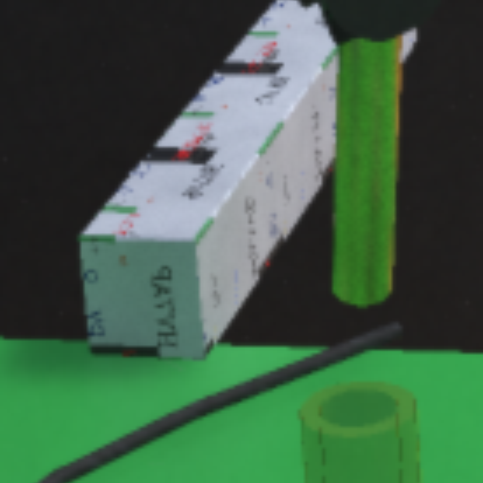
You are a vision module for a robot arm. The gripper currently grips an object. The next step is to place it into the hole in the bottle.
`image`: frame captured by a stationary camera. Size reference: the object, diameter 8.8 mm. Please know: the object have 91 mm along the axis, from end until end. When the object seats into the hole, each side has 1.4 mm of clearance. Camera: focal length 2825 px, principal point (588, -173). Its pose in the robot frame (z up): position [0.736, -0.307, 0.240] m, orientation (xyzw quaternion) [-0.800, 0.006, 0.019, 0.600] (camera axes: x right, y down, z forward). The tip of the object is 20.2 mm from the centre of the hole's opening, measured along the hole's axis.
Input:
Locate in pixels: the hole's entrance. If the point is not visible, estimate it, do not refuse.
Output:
(358, 408)
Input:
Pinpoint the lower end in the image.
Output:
(361, 284)
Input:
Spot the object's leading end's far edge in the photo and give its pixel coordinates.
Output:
(361, 264)
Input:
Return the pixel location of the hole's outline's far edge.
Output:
(357, 389)
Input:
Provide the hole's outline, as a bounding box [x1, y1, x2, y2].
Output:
[318, 389, 397, 427]
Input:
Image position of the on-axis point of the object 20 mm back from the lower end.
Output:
(365, 179)
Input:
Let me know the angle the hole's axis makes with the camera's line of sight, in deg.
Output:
62 deg
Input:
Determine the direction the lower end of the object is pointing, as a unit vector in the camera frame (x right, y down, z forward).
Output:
[-0.07, 0.84, 0.55]
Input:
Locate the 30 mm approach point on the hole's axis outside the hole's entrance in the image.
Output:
(346, 222)
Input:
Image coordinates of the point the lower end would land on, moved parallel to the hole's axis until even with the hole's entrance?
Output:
(369, 409)
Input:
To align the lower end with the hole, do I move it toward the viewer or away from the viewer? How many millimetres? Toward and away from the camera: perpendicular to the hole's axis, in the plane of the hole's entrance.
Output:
away, 0.7 mm
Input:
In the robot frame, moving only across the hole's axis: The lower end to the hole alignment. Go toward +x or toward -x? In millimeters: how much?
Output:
-x, 1.8 mm
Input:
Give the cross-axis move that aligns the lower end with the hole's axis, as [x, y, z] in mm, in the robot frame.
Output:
[-1.8, 0.5, 0.0]
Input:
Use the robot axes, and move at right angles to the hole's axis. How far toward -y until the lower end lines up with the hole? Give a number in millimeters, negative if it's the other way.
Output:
-0.5
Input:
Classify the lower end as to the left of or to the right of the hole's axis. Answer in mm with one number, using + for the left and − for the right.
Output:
-1.7
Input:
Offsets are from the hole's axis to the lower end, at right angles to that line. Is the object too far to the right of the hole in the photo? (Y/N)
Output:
Y
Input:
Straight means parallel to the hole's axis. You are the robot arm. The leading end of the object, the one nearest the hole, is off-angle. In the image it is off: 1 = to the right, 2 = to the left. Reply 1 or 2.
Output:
2
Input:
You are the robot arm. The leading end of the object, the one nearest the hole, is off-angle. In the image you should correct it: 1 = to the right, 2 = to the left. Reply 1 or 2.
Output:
1
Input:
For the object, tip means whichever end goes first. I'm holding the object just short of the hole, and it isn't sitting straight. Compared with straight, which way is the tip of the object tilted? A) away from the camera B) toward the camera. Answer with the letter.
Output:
A
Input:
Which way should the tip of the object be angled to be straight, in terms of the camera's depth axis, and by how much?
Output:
Toward the camera, 18°
